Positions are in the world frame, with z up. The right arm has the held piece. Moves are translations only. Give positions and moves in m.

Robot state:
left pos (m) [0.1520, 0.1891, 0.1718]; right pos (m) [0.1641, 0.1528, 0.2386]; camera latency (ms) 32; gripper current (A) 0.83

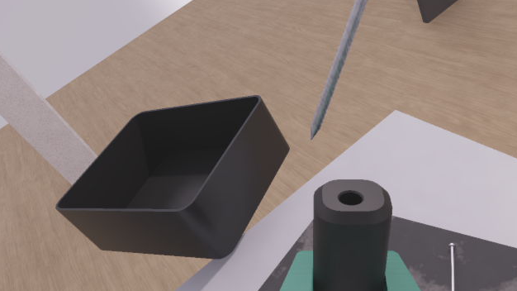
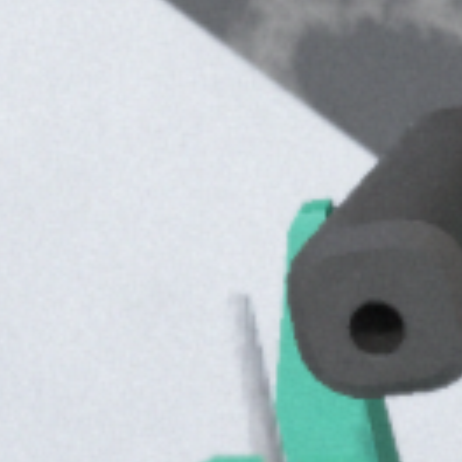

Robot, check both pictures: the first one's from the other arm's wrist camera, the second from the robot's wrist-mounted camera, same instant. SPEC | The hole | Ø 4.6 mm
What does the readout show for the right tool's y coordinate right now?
0.1528
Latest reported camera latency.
32 ms
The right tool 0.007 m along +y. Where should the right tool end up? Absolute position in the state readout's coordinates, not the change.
[0.1641, 0.1598, 0.2386]
